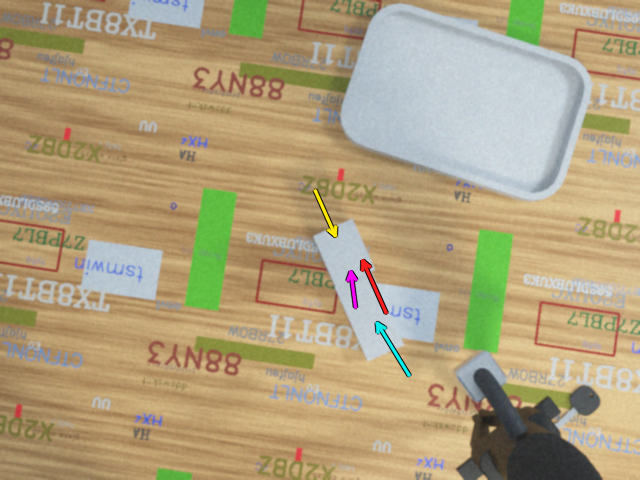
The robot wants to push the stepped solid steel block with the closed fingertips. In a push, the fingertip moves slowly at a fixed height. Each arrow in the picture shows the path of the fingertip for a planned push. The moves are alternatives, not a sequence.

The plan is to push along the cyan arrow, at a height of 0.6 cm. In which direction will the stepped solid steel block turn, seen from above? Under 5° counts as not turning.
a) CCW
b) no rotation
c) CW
b

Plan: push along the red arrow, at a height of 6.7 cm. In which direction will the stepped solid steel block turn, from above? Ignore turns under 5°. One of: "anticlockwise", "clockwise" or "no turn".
anticlockwise
